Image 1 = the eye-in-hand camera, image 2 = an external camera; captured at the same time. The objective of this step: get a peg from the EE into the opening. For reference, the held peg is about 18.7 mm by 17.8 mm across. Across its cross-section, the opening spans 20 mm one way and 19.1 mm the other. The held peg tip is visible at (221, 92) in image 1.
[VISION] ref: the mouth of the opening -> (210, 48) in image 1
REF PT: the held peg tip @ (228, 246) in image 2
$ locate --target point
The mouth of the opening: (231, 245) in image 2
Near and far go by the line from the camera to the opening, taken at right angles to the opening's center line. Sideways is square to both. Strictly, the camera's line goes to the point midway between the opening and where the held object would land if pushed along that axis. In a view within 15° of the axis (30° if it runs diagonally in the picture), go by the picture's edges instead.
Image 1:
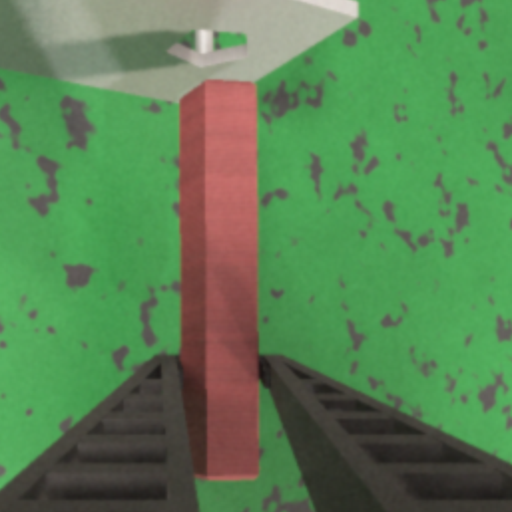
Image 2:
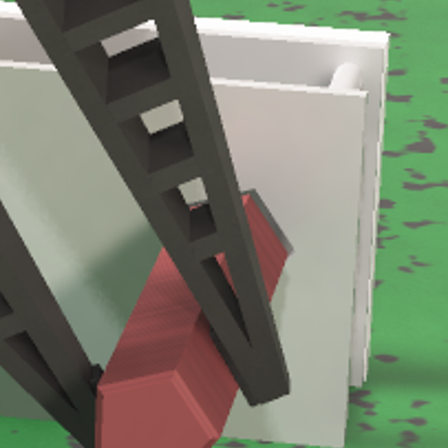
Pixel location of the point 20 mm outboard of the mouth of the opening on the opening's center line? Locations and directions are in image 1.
(210, 132)
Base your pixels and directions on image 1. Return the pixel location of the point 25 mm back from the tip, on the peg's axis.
(222, 199)
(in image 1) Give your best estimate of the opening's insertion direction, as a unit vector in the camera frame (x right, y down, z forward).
[0.00, -1.00, 0.02]
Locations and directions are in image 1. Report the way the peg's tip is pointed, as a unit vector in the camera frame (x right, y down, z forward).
[0.00, -1.00, 0.02]
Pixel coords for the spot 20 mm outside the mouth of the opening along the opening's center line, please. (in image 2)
(215, 282)
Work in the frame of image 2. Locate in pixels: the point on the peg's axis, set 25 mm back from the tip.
(208, 294)
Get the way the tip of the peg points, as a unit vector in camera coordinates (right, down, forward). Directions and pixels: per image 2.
[0.15, -0.28, 0.95]
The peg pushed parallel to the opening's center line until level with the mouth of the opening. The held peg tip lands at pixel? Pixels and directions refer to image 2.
(237, 225)
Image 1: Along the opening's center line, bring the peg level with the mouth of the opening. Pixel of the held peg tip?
(221, 43)
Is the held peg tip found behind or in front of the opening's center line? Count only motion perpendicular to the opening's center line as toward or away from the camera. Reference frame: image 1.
in front
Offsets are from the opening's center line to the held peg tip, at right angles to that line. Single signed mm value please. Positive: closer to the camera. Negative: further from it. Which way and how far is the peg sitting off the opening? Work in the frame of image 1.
2.6
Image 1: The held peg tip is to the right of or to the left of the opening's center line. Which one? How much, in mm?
2.5 mm right
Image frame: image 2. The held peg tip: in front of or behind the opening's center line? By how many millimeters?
3.5 mm in front
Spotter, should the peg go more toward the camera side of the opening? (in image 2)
No
